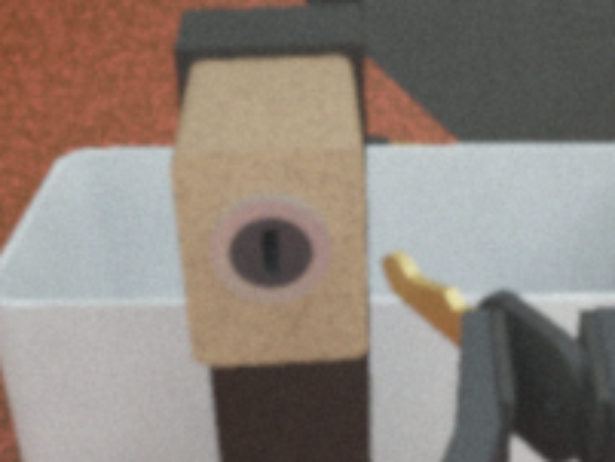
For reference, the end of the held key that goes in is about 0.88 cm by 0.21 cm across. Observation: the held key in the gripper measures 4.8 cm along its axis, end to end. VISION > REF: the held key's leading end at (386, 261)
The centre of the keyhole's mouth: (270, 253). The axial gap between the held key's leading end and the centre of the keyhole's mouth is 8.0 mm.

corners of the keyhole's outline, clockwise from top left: (260, 230), (277, 229), (280, 275), (264, 276)
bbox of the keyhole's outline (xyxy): [260, 229, 280, 276]
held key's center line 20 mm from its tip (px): (458, 319)
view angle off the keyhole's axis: 32.3°
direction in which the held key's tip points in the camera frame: [-0.56, -0.39, 0.73]
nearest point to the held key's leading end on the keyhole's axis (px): (270, 278)
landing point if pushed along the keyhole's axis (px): (382, 236)

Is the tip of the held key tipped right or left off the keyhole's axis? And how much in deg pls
28.9° left

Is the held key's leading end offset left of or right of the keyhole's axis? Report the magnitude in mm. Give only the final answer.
19.8 mm right

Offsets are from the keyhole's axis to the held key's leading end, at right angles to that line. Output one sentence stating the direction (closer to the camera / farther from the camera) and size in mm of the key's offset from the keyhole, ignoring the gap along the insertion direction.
The key is 1.9 mm closer to the camera.
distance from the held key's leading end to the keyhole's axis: 19.8 mm
